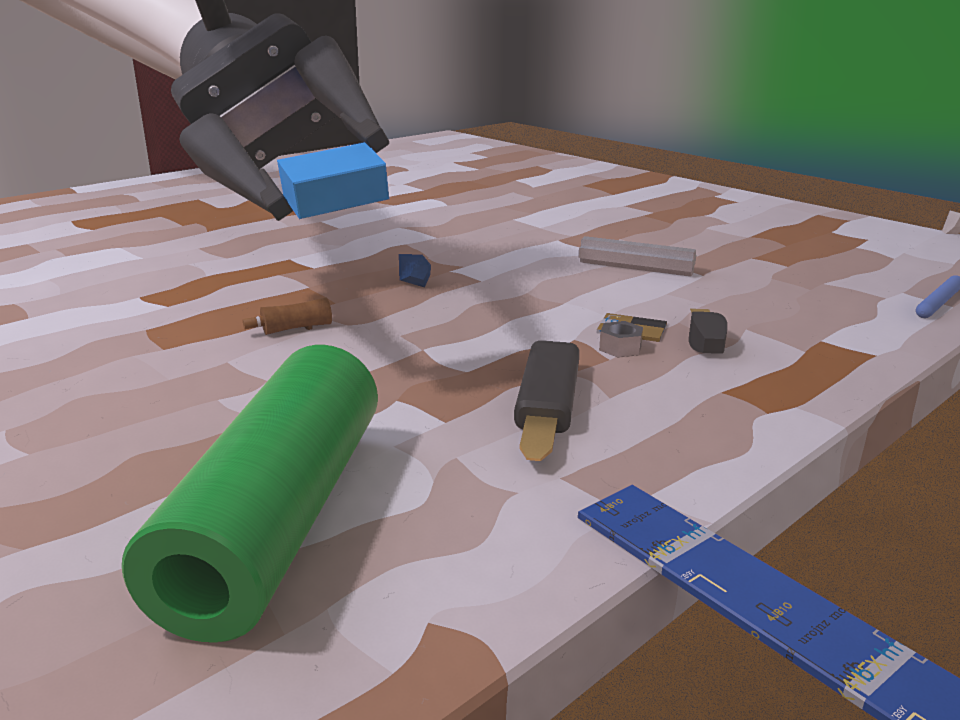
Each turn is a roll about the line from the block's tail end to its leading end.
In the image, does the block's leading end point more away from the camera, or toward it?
toward
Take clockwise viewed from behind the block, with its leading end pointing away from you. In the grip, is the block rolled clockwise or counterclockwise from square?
counterclockwise
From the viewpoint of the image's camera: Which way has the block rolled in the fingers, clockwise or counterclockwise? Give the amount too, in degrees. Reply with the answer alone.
clockwise, 24.0 degrees
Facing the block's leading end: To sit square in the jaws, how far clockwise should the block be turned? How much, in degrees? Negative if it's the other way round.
-24.0
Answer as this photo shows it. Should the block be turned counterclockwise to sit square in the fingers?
yes
